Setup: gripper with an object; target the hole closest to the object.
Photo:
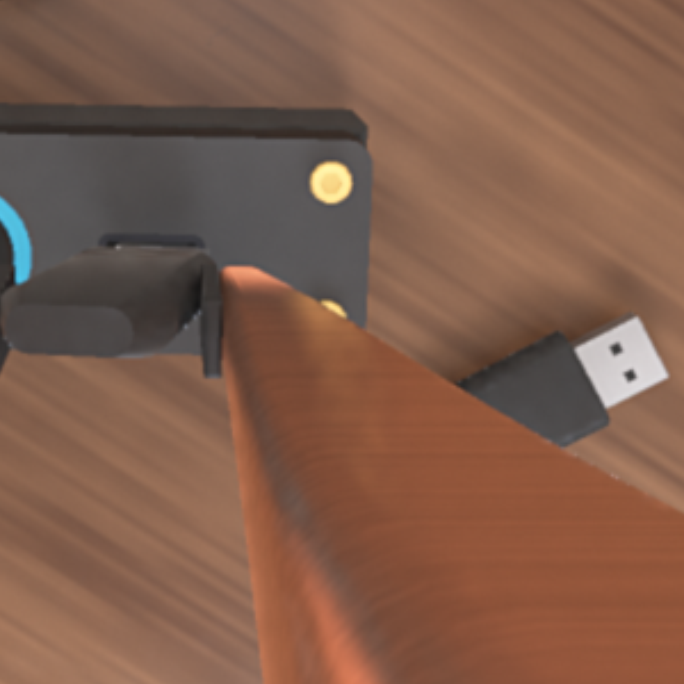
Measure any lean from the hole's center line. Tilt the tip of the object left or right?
Left

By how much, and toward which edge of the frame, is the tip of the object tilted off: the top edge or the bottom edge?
3° toward the bottom edge

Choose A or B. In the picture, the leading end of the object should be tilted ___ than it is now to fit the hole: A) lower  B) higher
B

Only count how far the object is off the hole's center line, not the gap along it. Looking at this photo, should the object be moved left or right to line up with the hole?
It should be moved left.

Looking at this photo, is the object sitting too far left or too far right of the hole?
It's sitting too far right.

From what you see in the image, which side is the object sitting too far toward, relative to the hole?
The right
